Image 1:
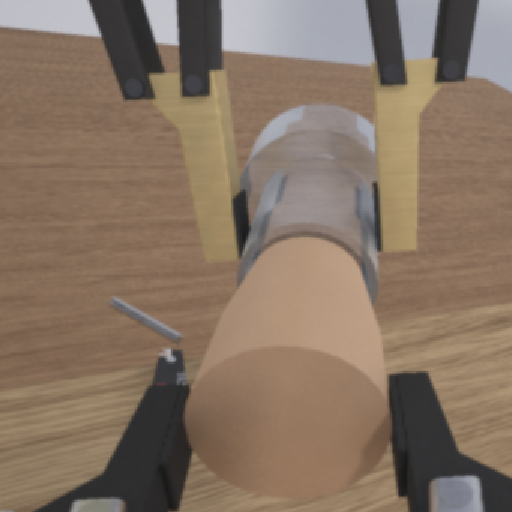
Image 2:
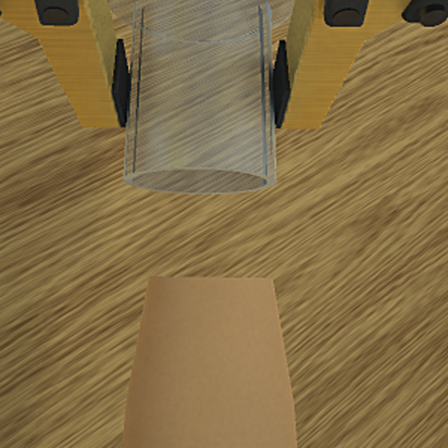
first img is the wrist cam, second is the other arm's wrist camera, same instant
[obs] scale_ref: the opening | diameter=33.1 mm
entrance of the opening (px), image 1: (308, 286)
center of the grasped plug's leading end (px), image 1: (307, 287)
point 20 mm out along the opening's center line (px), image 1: (302, 329)
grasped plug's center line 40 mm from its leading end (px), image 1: (291, 407)
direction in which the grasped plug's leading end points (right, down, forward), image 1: [-0.03, -0.53, 0.85]
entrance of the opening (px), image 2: (199, 182)
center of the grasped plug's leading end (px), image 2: (210, 277)
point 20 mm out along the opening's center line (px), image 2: (198, 268)
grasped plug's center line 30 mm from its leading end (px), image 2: (209, 443)
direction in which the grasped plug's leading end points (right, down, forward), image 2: [0.01, -0.94, 0.33]
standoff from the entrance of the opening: 22.1 mm
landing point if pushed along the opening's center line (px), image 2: (211, 172)
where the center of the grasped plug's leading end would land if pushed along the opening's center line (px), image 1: (312, 242)
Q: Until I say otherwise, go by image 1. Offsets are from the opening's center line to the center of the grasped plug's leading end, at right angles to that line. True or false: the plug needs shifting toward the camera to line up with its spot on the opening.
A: False
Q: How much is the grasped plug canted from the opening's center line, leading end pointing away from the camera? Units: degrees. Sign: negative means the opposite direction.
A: 0
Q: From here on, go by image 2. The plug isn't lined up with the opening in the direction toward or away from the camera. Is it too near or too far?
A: Too near
